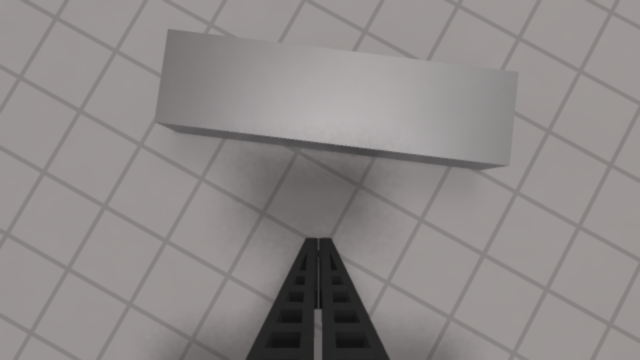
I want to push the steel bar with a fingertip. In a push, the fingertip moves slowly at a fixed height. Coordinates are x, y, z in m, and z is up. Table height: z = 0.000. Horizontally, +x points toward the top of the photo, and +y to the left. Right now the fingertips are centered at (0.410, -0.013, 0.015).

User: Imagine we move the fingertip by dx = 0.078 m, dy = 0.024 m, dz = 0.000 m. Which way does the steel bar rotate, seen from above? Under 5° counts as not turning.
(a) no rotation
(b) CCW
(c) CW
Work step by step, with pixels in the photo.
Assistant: The push goes from (318, 246) to (265, 69).
In the photo, it goes mostly up.
The center of mass is at (335, 104).
The push's line passes left of the center of mass.
Pushing up, left of the center of mass, turns it clockwise.
Answer: c
